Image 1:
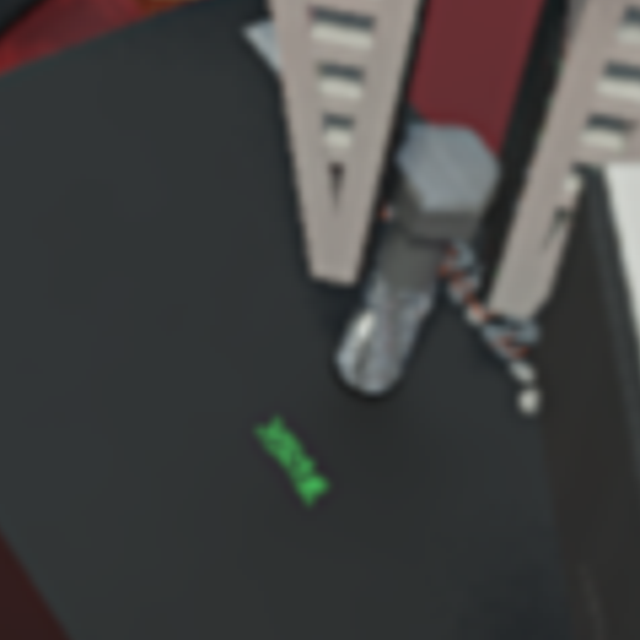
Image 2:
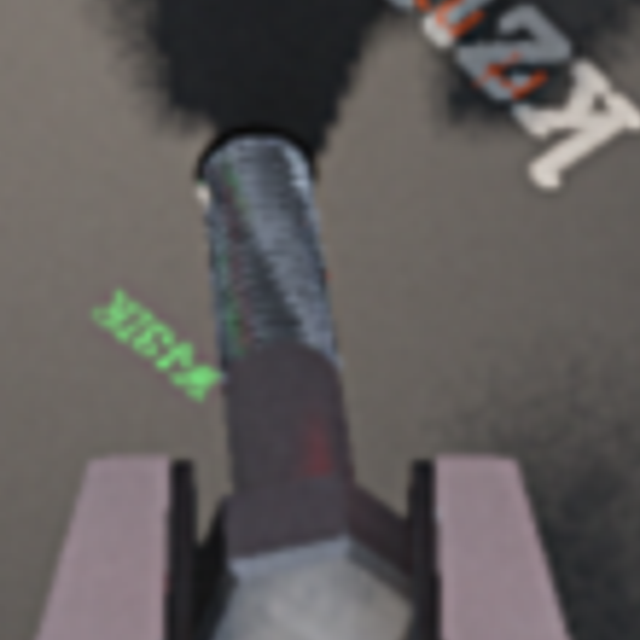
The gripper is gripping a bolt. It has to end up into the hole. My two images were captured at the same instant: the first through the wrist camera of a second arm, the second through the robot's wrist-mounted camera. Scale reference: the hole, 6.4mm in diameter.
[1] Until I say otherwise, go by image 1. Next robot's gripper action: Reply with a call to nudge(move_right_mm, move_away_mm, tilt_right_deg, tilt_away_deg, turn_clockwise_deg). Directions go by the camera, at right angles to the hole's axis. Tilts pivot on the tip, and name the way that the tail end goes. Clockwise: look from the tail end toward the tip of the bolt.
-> nudge(0.0, -0.1, -5, 2, 0)
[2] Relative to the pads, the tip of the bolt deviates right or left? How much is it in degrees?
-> Left, 5°
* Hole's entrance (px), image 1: (367, 370)
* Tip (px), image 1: (368, 366)
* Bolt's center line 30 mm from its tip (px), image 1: (445, 173)
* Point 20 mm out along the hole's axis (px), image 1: (398, 235)
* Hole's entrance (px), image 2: (255, 174)
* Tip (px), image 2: (255, 177)
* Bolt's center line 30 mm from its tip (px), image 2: (309, 606)
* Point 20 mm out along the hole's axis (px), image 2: (250, 434)
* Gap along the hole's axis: 0 mm
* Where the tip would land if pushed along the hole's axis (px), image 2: (255, 172)
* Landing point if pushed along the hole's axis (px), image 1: (367, 369)
